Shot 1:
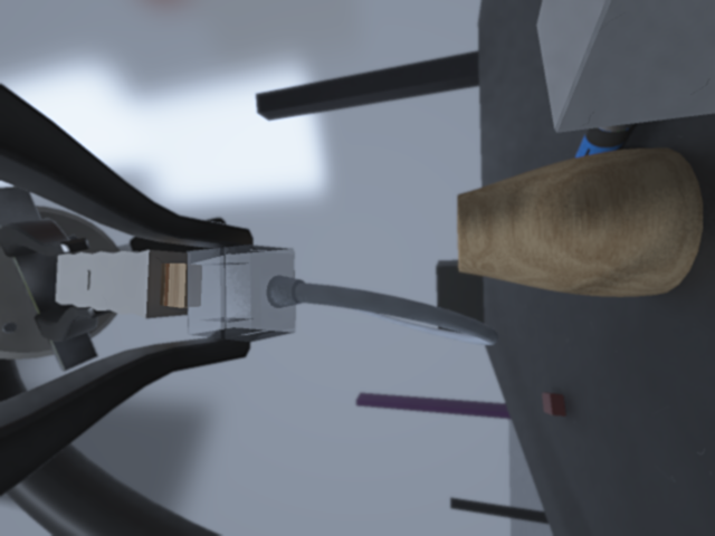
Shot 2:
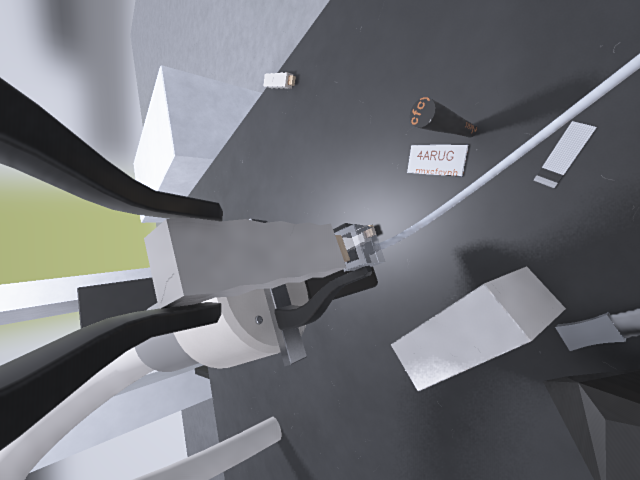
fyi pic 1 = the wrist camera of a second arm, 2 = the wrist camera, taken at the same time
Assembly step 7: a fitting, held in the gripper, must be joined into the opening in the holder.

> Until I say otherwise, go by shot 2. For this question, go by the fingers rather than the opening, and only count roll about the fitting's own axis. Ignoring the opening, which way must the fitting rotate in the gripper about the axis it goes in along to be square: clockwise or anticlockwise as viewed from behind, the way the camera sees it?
clockwise
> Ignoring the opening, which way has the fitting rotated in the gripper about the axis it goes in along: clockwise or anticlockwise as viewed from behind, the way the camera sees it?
anticlockwise
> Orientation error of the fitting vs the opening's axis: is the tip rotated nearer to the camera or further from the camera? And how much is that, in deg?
Further, 0.3°
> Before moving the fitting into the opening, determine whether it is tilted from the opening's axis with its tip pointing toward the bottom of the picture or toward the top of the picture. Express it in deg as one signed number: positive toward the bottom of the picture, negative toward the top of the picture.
-2.9
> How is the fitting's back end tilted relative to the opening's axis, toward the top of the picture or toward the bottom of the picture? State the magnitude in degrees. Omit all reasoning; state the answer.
Down, 2.9°
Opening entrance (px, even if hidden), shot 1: (211, 291)
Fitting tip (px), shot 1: (193, 285)
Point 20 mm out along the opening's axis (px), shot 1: (168, 291)
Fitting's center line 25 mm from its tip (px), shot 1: (146, 282)
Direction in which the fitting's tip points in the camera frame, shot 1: [0.86, 0.01, -0.51]
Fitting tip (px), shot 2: (341, 249)
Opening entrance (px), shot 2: (348, 247)
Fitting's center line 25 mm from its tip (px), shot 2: (307, 252)
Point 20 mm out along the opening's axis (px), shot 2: (325, 247)
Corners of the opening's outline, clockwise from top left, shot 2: (339, 237), (350, 231), (359, 258), (347, 263)
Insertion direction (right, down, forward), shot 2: [0.58, 0.03, 0.82]
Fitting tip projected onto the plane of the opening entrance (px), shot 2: (352, 249)
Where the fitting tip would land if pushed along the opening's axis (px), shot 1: (217, 285)
